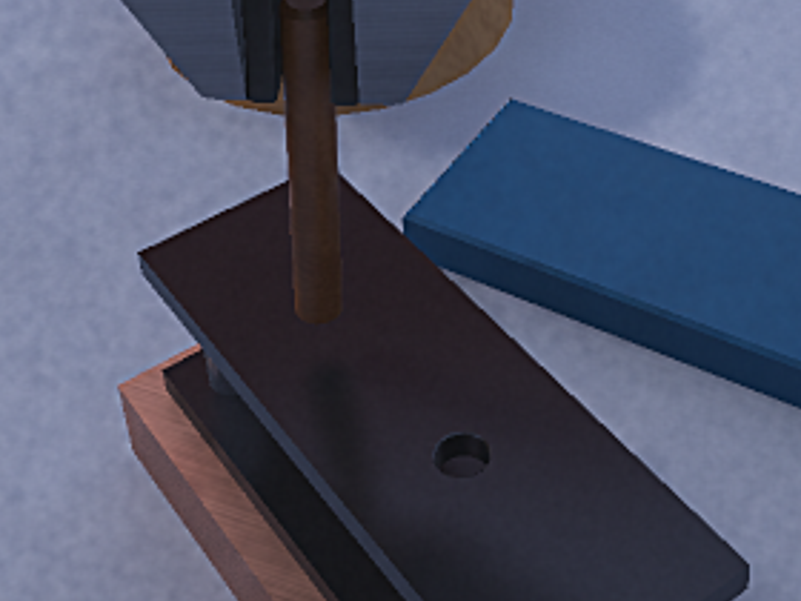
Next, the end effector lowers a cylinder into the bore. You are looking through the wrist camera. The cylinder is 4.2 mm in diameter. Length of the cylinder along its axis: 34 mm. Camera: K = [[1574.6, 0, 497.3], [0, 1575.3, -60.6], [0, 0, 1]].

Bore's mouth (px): (461, 454)
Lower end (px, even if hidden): (319, 311)
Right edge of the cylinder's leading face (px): (335, 310)
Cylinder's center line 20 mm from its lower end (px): (311, 136)
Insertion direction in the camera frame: [0.03, 0.85, 0.53]
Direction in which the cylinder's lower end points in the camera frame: [-0.03, 0.85, 0.53]
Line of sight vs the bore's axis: 40.1°
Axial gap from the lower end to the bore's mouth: 4.0 mm
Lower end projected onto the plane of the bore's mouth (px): (323, 343)
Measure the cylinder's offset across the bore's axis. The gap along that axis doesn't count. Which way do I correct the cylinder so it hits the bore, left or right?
right
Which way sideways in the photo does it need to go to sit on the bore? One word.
right
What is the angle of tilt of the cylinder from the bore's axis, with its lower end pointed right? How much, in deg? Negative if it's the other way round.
-3.6
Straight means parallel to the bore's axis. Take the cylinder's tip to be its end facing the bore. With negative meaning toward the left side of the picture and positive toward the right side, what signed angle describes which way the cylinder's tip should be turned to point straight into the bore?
+3.6°
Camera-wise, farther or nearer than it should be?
Farther
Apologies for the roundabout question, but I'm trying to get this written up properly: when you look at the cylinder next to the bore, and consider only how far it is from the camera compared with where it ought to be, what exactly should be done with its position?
Move it closer to the camera
